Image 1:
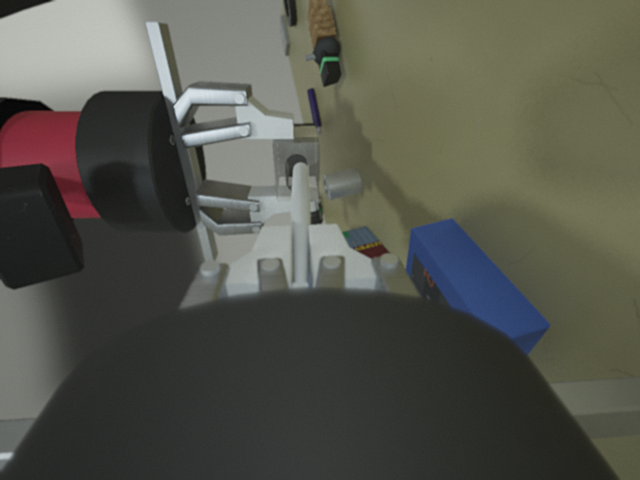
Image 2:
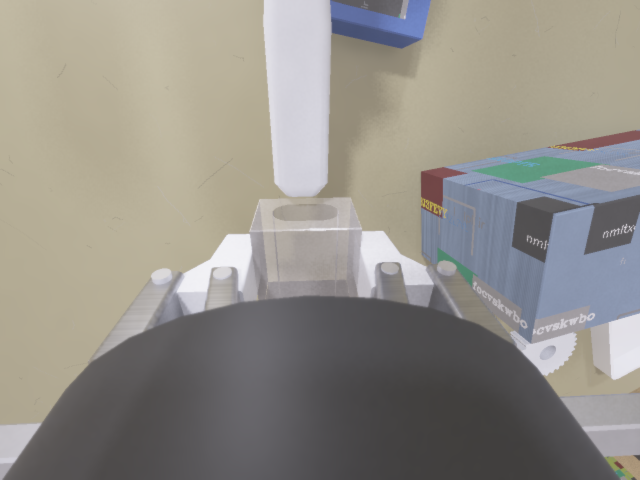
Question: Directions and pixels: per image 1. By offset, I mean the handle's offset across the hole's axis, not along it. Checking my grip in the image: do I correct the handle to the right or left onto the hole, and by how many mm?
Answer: Left, 2 mm

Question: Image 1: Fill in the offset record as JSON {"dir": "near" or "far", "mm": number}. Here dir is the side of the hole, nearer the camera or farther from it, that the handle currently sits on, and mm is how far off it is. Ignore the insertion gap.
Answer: {"dir": "near", "mm": 1}

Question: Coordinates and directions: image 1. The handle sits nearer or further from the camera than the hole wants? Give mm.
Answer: Nearer, 1 mm.

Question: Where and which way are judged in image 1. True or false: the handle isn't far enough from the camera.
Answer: True
